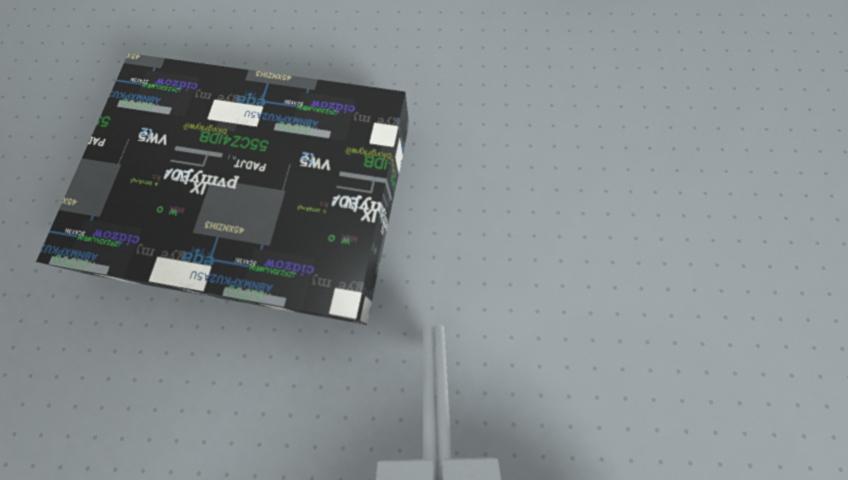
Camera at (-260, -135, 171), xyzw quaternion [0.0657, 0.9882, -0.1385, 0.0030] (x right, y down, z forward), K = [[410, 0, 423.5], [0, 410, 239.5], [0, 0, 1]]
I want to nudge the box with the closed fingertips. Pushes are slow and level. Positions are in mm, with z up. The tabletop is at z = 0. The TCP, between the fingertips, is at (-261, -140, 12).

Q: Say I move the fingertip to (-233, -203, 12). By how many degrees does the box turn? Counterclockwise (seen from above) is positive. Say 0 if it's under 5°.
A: 12

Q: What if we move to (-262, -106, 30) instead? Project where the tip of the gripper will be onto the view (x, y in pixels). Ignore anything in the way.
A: (452, 449)

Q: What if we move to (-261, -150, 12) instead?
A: (430, 316)
